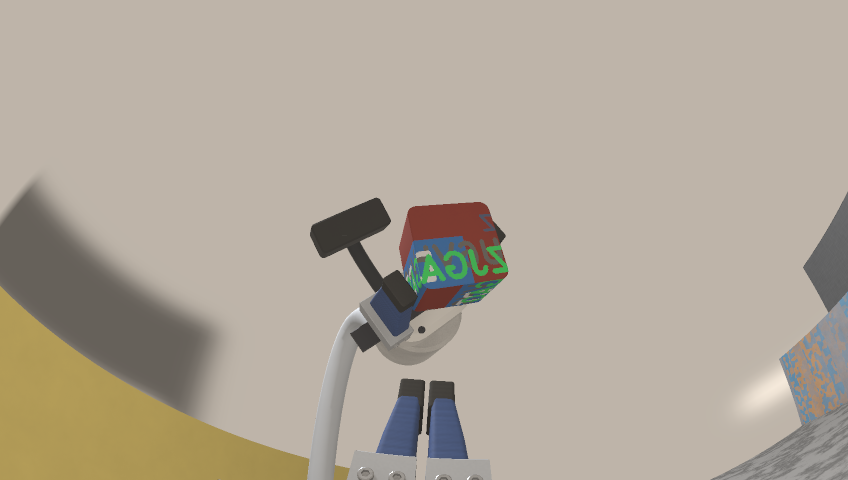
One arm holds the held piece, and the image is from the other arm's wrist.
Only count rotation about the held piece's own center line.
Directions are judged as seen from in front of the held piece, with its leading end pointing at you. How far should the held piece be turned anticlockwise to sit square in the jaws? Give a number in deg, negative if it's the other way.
26
